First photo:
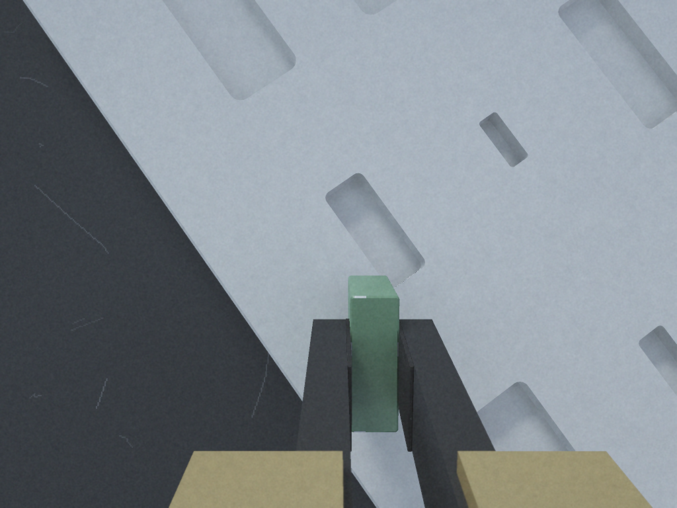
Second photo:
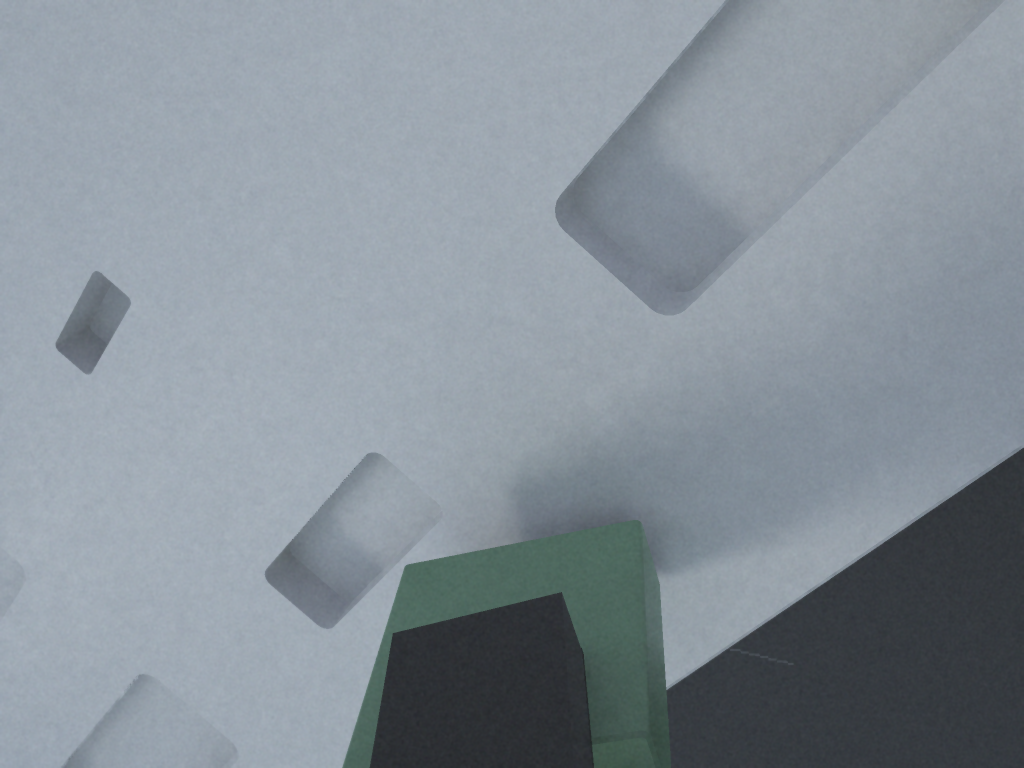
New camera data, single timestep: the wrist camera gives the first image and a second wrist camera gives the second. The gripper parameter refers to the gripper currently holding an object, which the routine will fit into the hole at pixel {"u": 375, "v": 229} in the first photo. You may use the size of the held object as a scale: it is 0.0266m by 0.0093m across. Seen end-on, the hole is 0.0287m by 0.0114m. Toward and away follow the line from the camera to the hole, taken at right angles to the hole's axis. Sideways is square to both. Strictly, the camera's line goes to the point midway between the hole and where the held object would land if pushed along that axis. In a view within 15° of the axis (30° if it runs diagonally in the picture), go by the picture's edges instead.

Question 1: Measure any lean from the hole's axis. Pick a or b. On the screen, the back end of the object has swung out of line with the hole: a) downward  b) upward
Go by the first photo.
a
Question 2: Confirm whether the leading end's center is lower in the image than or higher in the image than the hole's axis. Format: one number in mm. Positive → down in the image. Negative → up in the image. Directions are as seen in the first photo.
25
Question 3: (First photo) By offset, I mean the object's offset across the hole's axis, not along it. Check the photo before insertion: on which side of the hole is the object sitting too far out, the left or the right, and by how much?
The left, 2 mm
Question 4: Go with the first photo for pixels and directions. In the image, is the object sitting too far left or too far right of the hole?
Left
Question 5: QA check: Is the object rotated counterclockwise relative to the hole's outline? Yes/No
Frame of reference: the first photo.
No
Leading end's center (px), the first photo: (367, 331)
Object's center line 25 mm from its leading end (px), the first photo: (373, 358)
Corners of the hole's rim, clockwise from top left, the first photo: (322, 196), (359, 170), (427, 264), (390, 290)
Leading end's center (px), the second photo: (530, 575)
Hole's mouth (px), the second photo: (348, 546)
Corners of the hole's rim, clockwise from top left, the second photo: (372, 446), (448, 512), (327, 633), (260, 575)
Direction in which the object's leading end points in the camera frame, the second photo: [0.09, -0.44, 0.89]
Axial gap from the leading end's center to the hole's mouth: 4 mm
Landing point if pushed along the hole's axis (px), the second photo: (542, 553)
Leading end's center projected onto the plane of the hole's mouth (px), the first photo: (366, 331)
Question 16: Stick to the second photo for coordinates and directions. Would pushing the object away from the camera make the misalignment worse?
No
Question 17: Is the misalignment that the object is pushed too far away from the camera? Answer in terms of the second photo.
No
